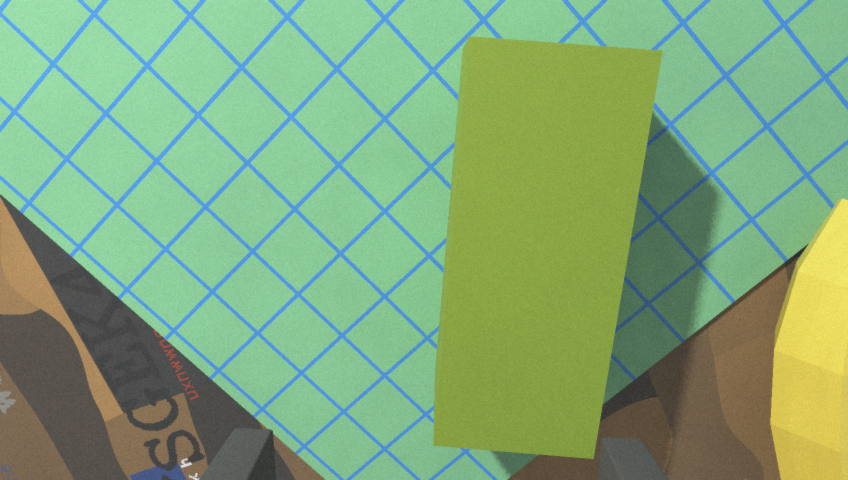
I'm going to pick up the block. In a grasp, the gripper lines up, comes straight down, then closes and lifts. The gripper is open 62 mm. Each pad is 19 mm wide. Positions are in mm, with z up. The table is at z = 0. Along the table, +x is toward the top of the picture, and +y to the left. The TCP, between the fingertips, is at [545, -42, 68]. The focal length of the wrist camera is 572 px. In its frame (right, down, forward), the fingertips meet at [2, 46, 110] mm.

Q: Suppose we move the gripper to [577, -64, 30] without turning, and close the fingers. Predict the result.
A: It's held firmly, and lifts cleanly.

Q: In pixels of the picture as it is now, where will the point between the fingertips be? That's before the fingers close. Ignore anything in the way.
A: [528, 261]

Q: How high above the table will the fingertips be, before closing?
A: 30 mm

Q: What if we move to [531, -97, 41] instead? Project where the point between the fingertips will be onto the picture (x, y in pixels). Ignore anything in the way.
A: [661, 457]

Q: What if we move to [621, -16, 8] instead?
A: [338, 75]

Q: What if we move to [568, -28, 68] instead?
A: [357, 366]
